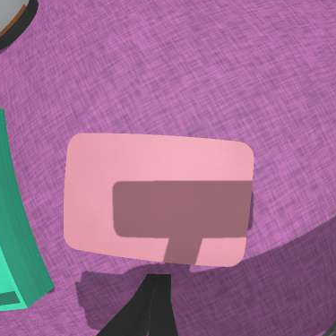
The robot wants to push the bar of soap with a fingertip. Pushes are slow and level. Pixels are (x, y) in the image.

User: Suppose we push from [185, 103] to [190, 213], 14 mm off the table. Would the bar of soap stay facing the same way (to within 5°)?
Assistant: No
